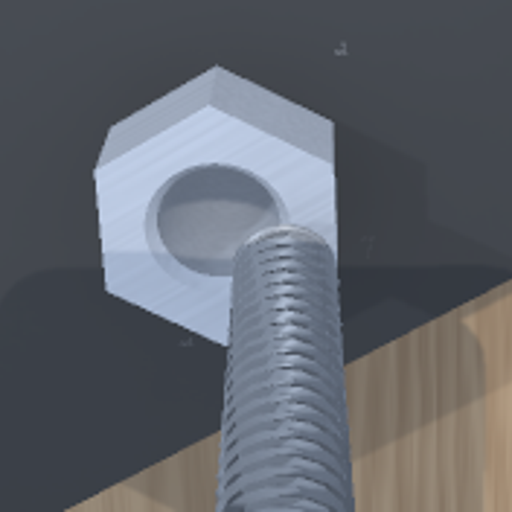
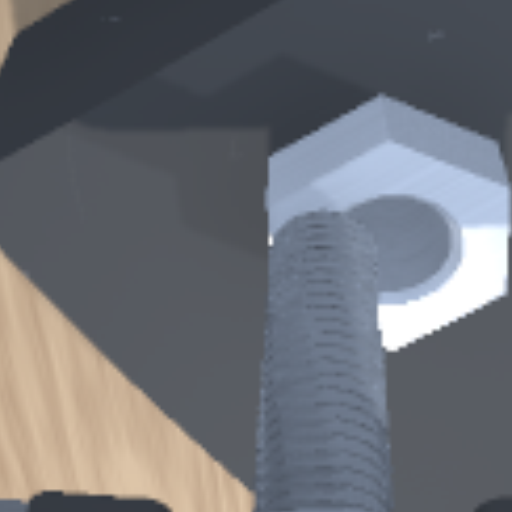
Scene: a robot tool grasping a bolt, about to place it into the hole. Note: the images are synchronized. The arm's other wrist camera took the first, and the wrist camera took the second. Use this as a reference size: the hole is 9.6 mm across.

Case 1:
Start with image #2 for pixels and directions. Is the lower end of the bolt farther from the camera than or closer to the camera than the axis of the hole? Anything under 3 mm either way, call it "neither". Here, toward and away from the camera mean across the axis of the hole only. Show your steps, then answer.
Image #2: tip at x=323, y=250, hole at x=391, y=252
Image #1: tip at x=285, y=266, hole at x=217, y=229
Let g be the gap along the axis, d the offset away from image #2's camera, and s the offset to the right in image #2
s ≈ -5.0 mm
In image #2 it looks -0.8 mm out along the axis: 0.63 g + 0.77 d + 0.03 s = -0.8
In image #1 it looks 1.8 mm out along the axis: 0.58 g - 0.8 d + 0.19 s = 1.8
Solving: g = 1.7 mm, d = -2.2 mm
Answer: neither
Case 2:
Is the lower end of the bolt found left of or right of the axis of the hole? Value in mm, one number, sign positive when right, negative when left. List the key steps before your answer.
Tip at x=323, y=250, hole at x=391, y=252
Gap along the axis ≈ 1.7 mm
Pushed straight in, it lands at x=322, y=235
Its miss has a component of 66.8 px left
Scale that way ≈ 13.25 px/mm
Offset = 66.8 / 13.25 = 5.0 mm
Answer: -5.0
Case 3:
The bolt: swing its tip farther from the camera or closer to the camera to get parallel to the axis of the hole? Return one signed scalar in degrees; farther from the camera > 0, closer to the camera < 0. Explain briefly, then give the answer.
Tip at x=323, y=250
20 mm back along its center line: x=323, y=447
If it were straight, that would be at x=333, y=452
The difference has a component of 6.2 px closer to the camera
At about 10.58 px/mm, that's 6.2 / 10.58 = 0.6 mm
Its back end leans asin(0.6 / 20) = 2° that way, so its tip points farther from the camera
Answer: -2
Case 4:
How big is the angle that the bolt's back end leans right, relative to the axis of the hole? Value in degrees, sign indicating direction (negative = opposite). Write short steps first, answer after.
Tip at x=323, y=250
20 mm back along its center line: x=323, y=447
If it were straight, that would be at x=333, y=452
The difference has a component of 9.9 px left
At about 16.82 px/mm, that's 9.9 / 16.82 = 0.6 mm
Its back end leans asin(0.6 / 20) = 2° that way, so its tip points right
Answer: -2
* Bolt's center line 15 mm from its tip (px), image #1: x=285, y=429
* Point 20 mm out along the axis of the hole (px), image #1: x=185, y=440
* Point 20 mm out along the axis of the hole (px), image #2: x=416, y=447
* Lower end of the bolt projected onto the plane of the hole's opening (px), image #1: x=285, y=251
